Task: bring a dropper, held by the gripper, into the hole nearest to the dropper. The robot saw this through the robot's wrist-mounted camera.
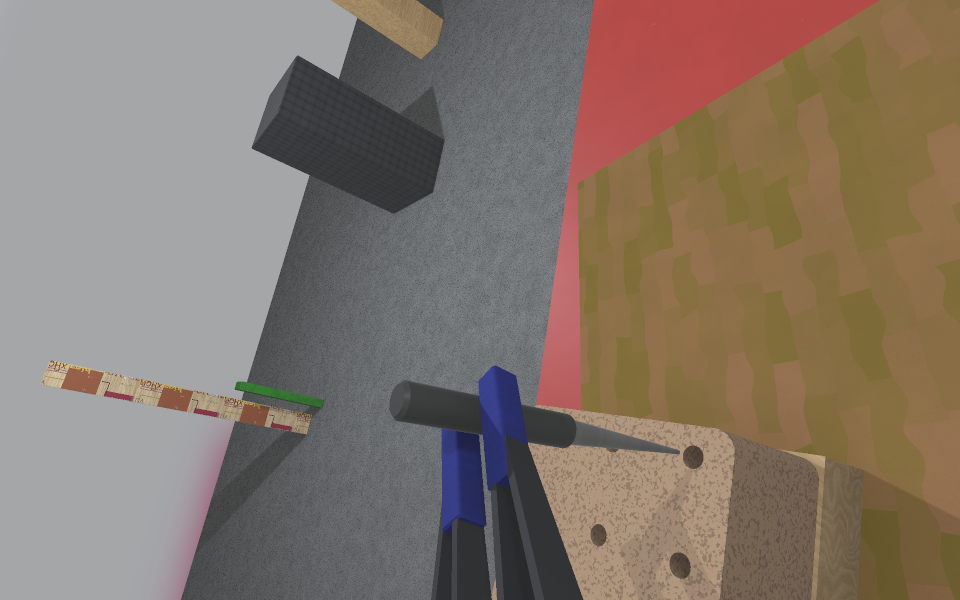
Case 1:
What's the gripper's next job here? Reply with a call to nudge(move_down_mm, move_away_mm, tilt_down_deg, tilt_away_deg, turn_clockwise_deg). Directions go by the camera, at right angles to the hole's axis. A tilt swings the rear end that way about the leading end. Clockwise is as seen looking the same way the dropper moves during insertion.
nudge(0.3, 1.1, -3, -3, 0)

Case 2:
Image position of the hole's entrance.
(693, 457)

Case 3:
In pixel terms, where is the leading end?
(678, 452)

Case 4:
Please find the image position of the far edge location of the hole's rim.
(683, 454)

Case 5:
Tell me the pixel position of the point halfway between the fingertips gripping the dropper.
(477, 399)

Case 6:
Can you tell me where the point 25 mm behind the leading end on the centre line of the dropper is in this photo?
(625, 442)

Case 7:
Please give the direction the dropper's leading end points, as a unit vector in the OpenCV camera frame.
[0.82, 0.26, 0.51]

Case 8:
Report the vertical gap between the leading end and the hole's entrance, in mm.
10.3 mm

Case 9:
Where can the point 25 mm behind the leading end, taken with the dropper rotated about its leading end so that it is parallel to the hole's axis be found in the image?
(629, 438)

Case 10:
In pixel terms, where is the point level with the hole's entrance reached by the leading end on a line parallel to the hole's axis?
(696, 457)
